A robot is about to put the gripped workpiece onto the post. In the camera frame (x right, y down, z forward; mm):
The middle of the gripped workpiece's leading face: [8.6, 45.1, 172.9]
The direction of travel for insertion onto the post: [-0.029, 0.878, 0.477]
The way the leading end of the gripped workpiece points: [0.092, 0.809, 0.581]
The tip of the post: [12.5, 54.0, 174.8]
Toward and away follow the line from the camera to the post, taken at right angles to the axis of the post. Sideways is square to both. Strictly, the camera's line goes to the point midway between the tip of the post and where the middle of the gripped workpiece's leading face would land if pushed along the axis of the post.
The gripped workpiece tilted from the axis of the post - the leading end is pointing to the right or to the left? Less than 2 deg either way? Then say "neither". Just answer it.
Right
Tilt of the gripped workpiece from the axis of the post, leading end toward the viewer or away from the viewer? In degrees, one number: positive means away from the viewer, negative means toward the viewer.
+7.9
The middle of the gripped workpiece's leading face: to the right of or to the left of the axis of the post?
Left
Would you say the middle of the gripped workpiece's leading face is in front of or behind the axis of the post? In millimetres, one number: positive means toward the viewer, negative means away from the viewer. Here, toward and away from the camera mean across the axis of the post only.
-2.2
